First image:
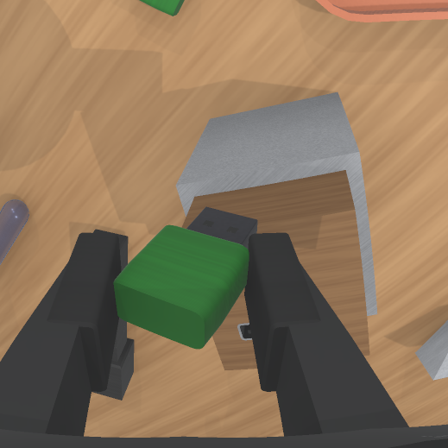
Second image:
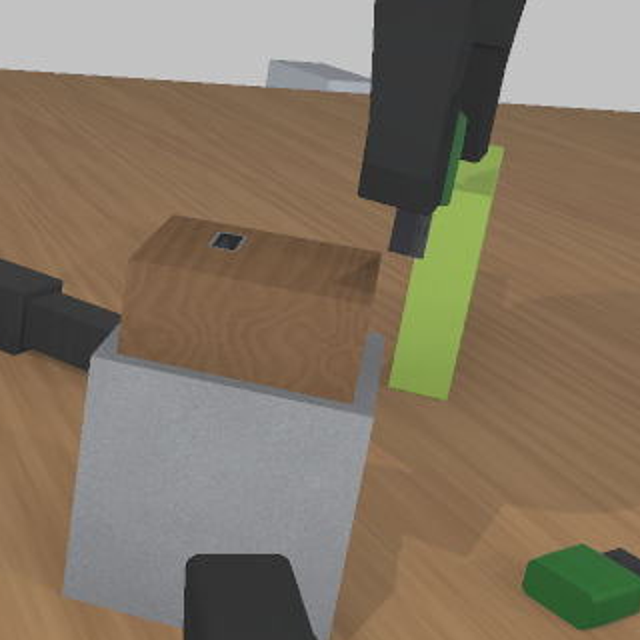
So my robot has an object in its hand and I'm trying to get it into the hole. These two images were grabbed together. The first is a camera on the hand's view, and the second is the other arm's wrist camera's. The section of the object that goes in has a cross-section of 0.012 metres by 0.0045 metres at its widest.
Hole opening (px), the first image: (265, 330)
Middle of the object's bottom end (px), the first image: (231, 221)
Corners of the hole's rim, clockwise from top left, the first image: (239, 325), (287, 320), (290, 334), (243, 338)
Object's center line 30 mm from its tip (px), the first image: (158, 312)
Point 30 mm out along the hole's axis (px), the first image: (252, 424)
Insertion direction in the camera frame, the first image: [0.22, -0.32, 0.92]
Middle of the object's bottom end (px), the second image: (405, 255)
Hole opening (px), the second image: (227, 241)
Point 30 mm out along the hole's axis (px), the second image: (248, 103)
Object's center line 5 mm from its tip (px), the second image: (410, 231)
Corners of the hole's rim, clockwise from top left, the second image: (221, 232), (244, 236), (234, 250), (210, 246)
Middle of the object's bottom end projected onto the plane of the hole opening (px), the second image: (401, 273)
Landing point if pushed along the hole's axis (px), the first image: (233, 211)

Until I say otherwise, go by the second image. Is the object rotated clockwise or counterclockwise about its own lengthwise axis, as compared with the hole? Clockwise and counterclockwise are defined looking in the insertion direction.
Clockwise

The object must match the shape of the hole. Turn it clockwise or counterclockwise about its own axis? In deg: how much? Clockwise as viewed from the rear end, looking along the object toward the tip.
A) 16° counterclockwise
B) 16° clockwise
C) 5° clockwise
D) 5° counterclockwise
A

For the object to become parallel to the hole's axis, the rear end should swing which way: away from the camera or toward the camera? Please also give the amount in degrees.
Toward, 16°

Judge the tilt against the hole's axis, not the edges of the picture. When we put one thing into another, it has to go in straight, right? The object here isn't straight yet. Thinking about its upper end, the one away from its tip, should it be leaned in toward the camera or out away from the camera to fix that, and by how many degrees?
In toward the camera, 16 degrees.

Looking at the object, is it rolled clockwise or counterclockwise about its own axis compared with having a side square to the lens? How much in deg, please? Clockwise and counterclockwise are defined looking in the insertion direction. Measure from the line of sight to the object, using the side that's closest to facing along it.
Clockwise, 15°

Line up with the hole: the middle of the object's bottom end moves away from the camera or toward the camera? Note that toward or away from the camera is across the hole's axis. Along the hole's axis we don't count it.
Away
